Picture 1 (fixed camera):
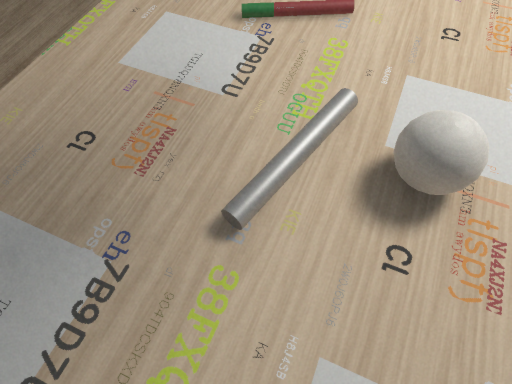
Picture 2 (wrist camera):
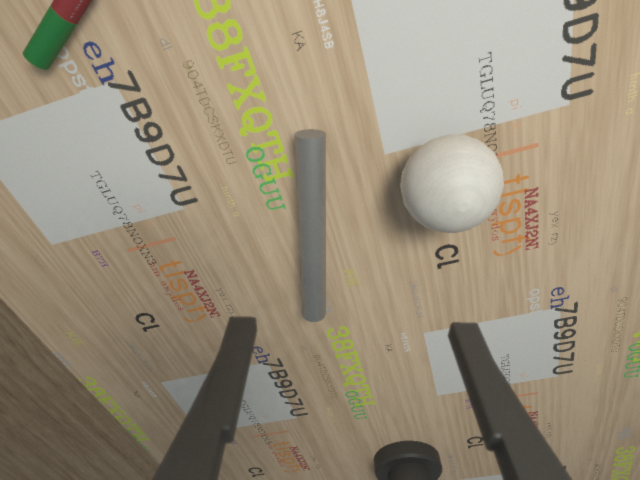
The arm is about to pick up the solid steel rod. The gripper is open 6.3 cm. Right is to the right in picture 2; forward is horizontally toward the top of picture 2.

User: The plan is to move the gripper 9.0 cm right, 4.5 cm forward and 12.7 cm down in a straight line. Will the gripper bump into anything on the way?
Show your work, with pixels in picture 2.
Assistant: Path of the gripper's tip: (352, 326) to (511, 96)
Height above the table: 19.9 cm to 7.2 cm
Nothing is in the way.
Answer: No
